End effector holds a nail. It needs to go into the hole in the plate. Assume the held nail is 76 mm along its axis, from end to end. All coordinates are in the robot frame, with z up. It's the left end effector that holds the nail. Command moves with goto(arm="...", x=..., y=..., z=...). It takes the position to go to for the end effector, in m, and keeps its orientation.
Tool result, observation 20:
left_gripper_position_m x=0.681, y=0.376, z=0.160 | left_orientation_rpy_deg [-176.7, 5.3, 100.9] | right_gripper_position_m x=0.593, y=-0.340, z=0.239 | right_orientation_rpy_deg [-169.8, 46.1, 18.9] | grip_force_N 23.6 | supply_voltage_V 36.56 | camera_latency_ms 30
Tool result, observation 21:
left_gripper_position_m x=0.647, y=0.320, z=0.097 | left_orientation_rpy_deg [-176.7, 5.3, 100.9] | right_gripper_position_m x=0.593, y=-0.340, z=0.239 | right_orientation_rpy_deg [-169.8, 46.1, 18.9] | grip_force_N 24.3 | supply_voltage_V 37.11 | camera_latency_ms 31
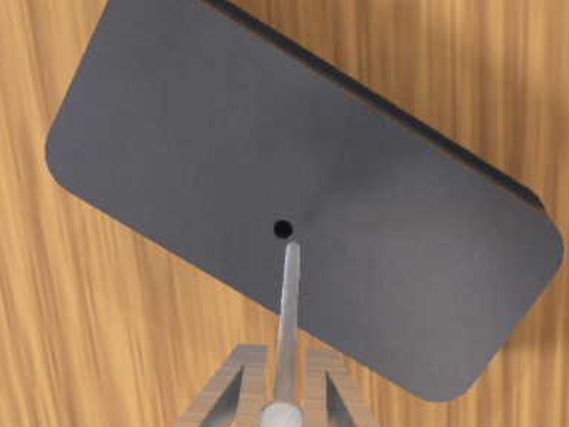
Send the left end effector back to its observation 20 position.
goto(arm="left", x=0.681, y=0.376, z=0.160)
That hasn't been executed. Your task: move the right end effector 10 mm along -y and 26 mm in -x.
goto(arm="right", x=0.567, y=-0.350, z=0.239)
